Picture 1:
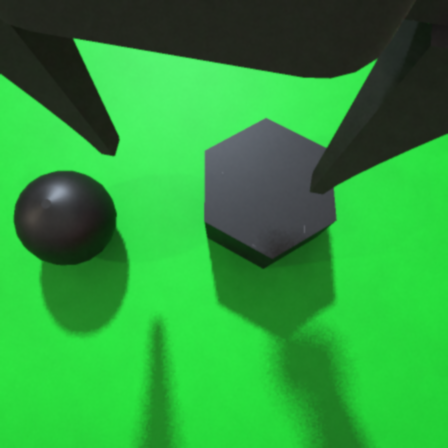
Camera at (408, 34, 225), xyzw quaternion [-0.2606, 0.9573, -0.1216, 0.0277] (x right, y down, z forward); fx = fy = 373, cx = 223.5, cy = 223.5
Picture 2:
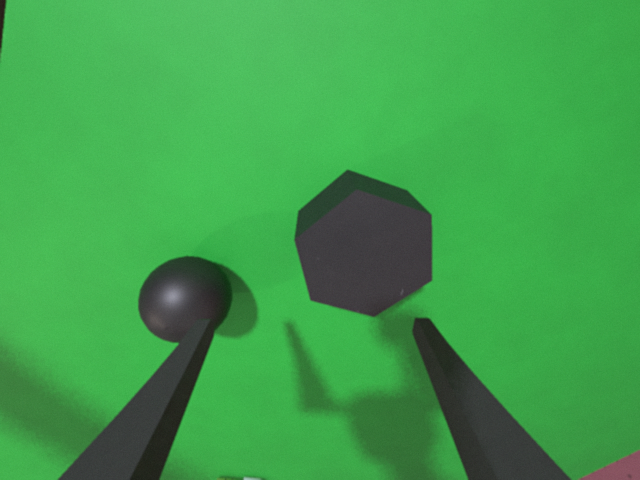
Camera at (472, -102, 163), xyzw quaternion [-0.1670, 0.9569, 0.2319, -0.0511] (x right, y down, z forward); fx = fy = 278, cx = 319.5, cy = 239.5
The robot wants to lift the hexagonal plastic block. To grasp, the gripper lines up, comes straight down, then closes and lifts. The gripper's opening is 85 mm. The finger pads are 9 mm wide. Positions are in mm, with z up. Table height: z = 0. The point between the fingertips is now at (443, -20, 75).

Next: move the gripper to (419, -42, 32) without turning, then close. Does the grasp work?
Yes

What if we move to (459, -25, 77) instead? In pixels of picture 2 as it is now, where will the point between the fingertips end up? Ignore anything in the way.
(281, 310)

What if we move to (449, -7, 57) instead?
(293, 314)
